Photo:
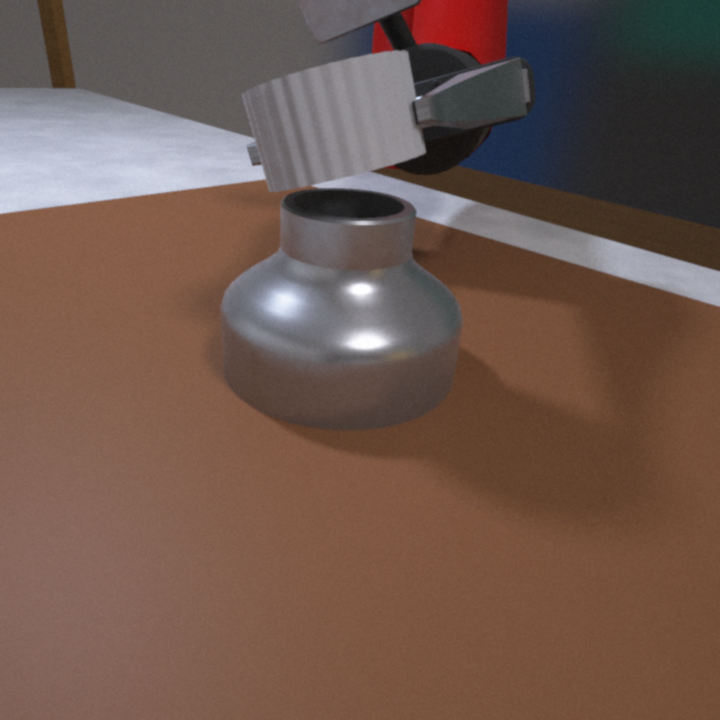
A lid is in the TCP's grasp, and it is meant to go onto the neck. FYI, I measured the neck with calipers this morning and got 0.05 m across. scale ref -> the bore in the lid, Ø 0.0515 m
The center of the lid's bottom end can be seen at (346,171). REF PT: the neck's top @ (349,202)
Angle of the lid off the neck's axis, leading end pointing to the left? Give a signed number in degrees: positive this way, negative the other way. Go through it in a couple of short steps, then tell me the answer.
Leading end at (346,171)
30 mm back along its center line: (325,80)
If it were straight, that would be at (351,77)
The difference has a component of 26.4 px to the left
At about 3.01 px/mm, that's 26.4 / 3.01 = 8.8 mm
Its top leans asin(8.8 / 30) = 17° that way, so its leading end points to the right
=> -17
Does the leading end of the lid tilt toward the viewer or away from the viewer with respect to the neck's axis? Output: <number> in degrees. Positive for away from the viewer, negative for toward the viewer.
-7
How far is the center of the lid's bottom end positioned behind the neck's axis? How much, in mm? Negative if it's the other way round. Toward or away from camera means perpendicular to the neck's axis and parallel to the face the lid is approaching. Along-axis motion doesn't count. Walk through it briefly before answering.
Leading end at (346,171), neck at (349,202)
Gap along the axis ≈ 11.5 mm
Pushed straight on, it lands at (345,203)
Its miss has a component of 1.2 px toward the viewer
Scale that way ≈ 0.67 px/mm
Offset = 1.2 / 0.67 = 1.8 mm
=> -1.8
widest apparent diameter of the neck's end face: 131 px
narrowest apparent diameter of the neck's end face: 32 px
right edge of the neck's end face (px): (413,207)
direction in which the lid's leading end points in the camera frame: [0.23, 0.90, 0.36]
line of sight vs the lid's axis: 87 degrees
